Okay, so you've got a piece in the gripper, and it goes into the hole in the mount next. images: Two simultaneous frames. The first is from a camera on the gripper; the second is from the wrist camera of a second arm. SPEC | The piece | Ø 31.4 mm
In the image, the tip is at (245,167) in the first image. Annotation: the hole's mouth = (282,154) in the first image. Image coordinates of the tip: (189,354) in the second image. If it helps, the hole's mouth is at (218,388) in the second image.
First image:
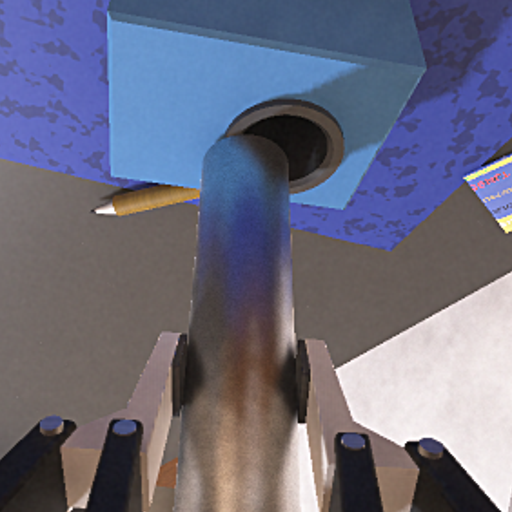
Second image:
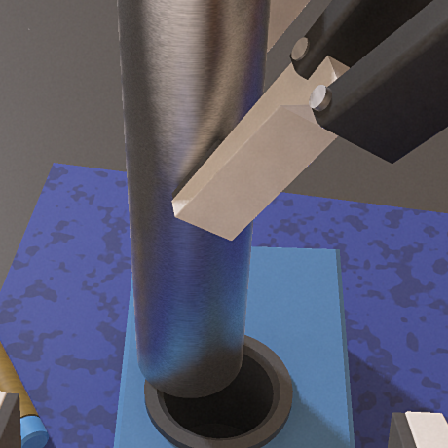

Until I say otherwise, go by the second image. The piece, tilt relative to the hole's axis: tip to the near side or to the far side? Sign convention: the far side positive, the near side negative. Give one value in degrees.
0
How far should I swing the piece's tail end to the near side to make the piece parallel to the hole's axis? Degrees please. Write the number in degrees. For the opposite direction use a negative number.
0
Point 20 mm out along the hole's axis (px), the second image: (220,345)
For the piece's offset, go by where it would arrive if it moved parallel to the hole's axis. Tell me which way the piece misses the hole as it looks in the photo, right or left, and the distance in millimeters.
Left, 8.6 millimeters
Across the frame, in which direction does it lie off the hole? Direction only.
left
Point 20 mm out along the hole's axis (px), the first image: (283,197)
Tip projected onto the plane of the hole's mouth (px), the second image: (189,354)
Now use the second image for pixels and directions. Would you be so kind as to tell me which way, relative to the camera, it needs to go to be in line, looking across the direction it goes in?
Toward the camera
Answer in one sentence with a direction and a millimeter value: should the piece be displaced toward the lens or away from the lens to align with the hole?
It should be displaced 11.7 mm toward the lens.
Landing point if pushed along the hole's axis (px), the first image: (245,167)
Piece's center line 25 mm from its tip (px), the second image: (190,300)
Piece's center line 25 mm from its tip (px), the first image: (243,221)
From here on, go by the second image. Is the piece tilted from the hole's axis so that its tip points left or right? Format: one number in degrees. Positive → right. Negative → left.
0
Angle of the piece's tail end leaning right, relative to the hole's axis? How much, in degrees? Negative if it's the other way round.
0
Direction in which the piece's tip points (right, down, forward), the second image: [0.02, 0.64, 0.76]
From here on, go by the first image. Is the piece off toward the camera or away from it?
away
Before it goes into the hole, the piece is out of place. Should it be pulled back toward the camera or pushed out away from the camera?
Pulled back
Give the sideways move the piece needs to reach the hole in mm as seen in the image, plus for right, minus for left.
+13.3 mm
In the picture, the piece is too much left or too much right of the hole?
Too much left
